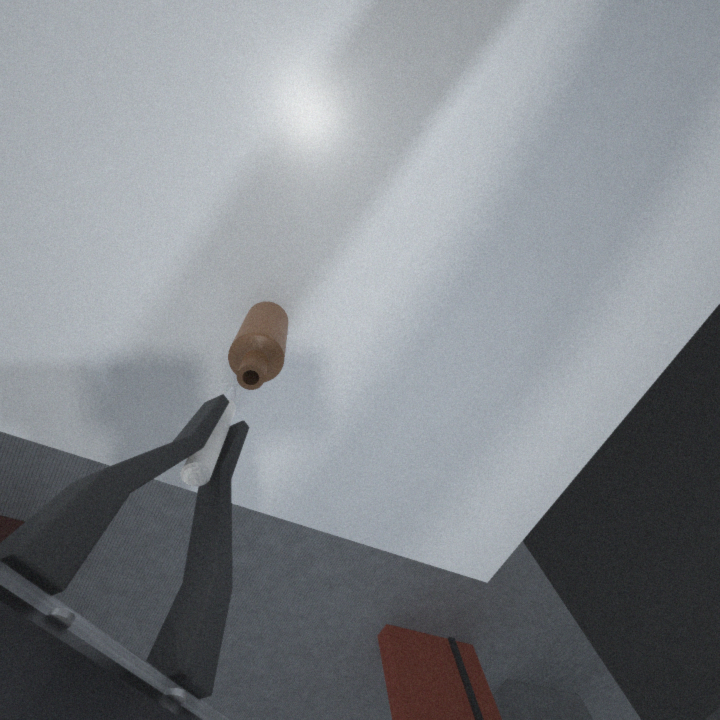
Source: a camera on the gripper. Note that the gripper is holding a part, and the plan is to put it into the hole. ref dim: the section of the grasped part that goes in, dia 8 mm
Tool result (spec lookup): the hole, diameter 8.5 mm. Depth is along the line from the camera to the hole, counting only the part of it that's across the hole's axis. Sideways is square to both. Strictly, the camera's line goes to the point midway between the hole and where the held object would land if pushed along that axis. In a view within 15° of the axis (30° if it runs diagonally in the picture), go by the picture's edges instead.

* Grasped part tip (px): [234, 387]
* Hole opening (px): [250, 377]
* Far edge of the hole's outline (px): [248, 384]
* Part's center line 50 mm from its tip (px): [211, 439]
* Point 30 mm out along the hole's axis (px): [242, 405]
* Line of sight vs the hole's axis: 25°
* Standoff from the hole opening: 1 mm
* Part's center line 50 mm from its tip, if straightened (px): [213, 441]
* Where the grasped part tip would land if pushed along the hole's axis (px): [234, 386]
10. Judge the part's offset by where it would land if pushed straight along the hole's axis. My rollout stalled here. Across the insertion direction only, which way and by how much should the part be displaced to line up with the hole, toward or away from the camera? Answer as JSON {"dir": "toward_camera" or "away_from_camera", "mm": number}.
{"dir": "toward_camera", "mm": 7}
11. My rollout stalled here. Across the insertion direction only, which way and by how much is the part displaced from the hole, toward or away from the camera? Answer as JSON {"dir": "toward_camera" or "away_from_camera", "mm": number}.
{"dir": "away_from_camera", "mm": 7}
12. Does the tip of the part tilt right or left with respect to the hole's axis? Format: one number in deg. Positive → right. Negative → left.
1
